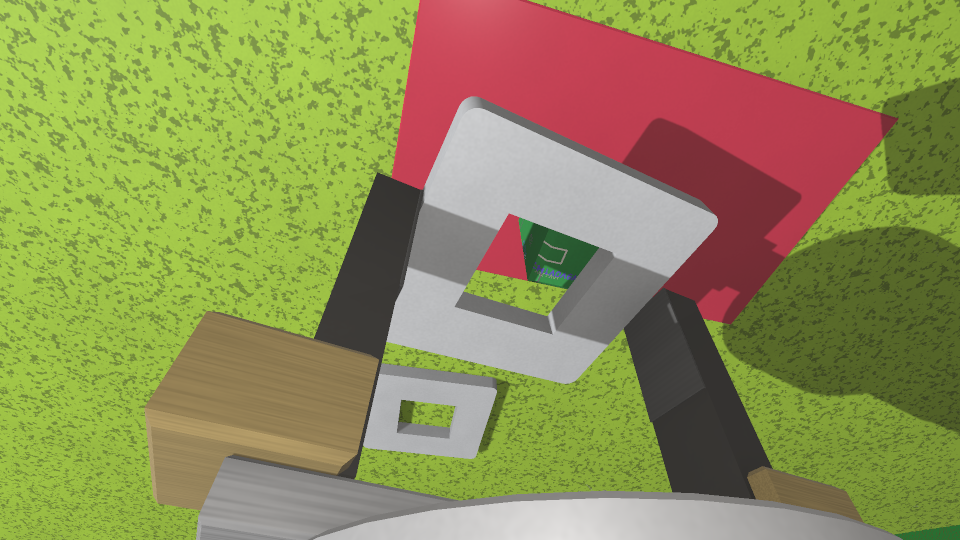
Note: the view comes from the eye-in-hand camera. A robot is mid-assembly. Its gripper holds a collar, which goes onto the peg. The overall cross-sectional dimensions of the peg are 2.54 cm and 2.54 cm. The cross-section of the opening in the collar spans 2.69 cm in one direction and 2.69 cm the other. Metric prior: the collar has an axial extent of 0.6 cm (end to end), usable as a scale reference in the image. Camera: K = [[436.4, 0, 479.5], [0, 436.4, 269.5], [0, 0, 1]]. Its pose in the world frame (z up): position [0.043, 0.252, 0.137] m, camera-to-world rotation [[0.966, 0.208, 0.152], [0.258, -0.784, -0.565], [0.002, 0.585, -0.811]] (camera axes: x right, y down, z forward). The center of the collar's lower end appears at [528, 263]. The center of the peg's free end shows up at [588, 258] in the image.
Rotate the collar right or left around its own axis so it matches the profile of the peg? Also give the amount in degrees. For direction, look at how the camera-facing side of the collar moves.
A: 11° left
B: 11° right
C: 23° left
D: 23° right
A
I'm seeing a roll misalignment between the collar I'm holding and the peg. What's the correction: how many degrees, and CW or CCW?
11° CCW
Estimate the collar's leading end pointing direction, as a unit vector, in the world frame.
[-0.10, 0.02, -0.99]
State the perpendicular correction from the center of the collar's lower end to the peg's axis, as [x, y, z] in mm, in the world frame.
[18.8, -1.9, 0.0]
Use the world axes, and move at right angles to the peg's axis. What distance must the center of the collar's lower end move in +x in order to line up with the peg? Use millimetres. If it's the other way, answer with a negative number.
19
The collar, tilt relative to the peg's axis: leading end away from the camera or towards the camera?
towards
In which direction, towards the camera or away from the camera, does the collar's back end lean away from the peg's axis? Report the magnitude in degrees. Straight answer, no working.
4° away
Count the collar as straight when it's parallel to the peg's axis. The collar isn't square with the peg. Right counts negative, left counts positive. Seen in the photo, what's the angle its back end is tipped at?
-4°
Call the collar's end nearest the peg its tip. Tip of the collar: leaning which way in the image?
Left
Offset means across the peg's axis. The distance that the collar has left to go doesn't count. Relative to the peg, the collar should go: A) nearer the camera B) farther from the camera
B
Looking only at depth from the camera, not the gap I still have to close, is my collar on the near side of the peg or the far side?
It's on the near side.
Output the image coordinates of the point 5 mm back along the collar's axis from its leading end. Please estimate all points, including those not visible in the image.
[532, 276]
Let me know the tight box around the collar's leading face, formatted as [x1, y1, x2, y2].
[366, 90, 708, 367]
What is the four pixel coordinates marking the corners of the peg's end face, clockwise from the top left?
[565, 214], [644, 233], [608, 296], [537, 281]
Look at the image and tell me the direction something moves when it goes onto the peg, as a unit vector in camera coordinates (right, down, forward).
[0.00, -0.59, 0.81]
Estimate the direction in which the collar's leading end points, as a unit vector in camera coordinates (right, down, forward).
[-0.10, -0.62, 0.78]
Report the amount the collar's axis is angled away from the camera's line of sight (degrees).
39
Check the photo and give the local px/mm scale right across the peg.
3.9
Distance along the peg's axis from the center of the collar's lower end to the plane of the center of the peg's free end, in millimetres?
12 mm
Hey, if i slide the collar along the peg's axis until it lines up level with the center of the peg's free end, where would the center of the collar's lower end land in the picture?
[523, 236]
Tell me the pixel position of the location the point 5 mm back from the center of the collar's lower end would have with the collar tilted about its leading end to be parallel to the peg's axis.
[530, 276]
